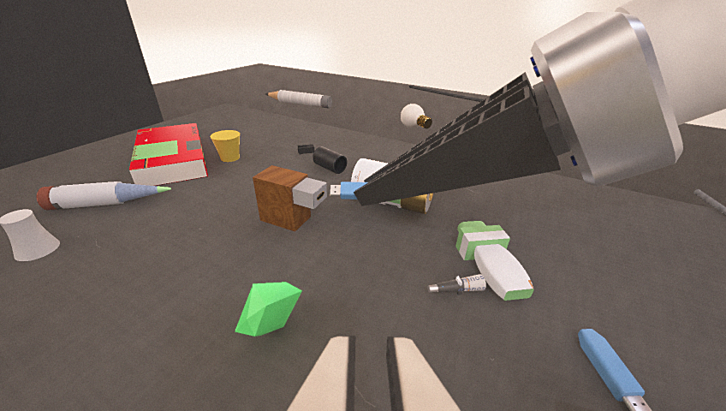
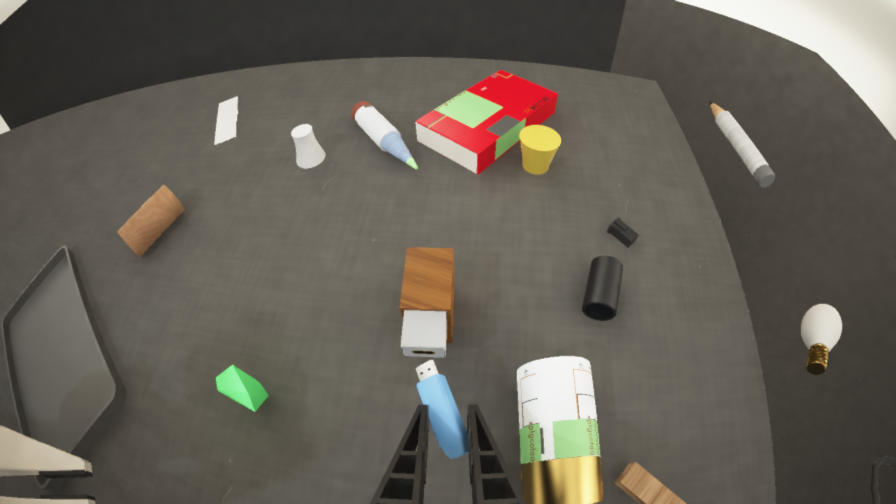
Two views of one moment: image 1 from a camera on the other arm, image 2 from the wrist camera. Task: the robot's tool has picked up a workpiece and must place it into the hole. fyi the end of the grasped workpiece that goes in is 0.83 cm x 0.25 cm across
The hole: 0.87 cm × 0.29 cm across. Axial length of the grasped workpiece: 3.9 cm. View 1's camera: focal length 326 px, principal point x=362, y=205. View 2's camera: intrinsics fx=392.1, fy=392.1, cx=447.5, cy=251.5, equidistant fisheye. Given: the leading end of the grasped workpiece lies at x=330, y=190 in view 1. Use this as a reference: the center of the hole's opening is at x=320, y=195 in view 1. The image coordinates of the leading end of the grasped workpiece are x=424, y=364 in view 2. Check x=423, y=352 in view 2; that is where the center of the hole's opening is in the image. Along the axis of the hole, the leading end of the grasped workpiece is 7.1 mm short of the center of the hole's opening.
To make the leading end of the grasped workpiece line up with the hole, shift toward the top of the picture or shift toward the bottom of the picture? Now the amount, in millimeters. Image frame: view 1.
Down, 5.2 mm
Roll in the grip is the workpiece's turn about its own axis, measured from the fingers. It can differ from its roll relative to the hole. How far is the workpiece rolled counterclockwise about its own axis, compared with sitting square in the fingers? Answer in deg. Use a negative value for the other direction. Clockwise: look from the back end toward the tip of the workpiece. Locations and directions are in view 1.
29
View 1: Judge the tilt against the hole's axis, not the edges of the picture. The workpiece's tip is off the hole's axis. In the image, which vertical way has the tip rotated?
Down
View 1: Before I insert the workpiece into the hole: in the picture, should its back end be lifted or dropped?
Dropped
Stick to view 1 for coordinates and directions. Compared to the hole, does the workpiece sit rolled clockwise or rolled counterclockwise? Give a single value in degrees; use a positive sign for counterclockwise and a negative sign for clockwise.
27
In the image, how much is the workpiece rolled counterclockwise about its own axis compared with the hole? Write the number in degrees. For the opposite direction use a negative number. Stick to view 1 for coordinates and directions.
27
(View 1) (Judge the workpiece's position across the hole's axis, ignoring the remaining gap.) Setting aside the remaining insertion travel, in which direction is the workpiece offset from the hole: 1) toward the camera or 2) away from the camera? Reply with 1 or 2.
1
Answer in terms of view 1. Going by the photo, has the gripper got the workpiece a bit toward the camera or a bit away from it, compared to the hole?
A bit toward the camera, 2.1 mm.
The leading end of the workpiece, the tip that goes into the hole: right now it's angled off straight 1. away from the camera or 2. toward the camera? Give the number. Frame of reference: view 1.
2
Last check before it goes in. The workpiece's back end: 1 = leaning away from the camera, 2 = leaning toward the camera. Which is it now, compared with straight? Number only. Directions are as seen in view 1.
1
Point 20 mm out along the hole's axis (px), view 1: x=346, y=202
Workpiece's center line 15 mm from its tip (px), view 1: x=352, y=190
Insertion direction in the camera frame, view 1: [-0.91, -0.24, 0.34]
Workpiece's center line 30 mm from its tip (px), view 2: x=451, y=434
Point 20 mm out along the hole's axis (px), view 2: x=420, y=398
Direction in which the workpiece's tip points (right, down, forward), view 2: [-0.35, -0.75, 0.56]
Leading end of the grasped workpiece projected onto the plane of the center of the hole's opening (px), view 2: x=425, y=347
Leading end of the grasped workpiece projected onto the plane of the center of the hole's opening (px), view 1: x=321, y=187
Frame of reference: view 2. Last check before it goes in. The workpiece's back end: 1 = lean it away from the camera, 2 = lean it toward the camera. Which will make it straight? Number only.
1
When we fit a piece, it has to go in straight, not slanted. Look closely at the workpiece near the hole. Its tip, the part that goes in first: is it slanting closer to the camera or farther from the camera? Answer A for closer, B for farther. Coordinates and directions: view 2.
B
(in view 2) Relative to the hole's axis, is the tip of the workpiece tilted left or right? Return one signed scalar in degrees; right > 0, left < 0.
-23
